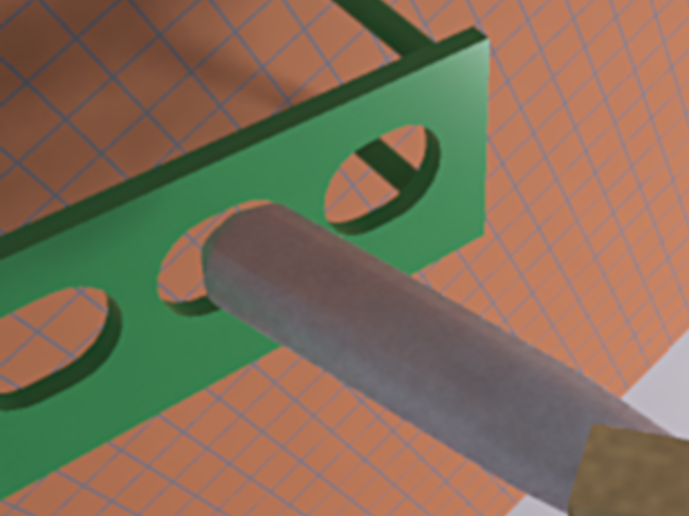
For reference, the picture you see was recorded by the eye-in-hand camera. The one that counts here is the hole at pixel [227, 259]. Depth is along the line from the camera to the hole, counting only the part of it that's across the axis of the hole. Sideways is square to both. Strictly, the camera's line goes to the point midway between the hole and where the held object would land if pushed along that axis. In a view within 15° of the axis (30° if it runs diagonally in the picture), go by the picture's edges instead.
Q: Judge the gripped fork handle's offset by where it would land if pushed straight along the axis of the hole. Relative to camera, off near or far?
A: Near
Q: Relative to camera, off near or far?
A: Near
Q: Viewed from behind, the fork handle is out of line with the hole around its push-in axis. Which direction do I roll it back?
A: Clockwise
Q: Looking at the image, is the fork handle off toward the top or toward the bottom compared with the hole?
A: It's off toward the top of the image.
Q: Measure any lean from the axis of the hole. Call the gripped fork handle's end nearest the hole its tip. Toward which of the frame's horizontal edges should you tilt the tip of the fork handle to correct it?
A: Toward the top edge
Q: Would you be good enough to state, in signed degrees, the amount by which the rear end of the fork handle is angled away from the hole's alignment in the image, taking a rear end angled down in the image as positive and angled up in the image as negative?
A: -10°
